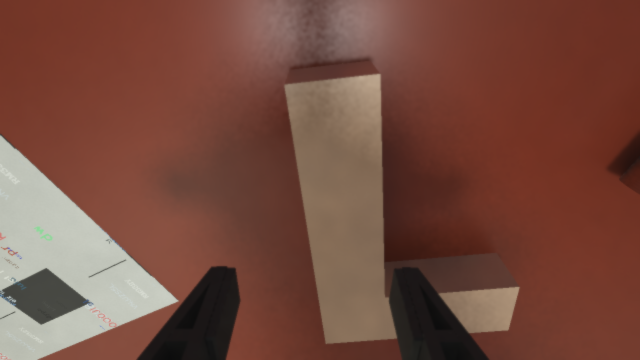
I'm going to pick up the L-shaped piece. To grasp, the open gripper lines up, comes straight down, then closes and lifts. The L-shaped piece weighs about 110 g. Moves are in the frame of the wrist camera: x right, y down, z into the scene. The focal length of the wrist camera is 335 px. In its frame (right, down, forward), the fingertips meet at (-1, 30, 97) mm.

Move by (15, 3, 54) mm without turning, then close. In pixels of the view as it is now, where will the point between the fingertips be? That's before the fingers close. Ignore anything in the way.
(349, 254)

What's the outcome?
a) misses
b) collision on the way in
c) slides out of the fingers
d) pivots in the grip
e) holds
e

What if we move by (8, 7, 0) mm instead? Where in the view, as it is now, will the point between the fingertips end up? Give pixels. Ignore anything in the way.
(342, 309)

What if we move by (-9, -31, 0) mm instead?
(283, 178)

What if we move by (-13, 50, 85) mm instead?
(293, 327)

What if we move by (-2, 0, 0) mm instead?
(307, 284)
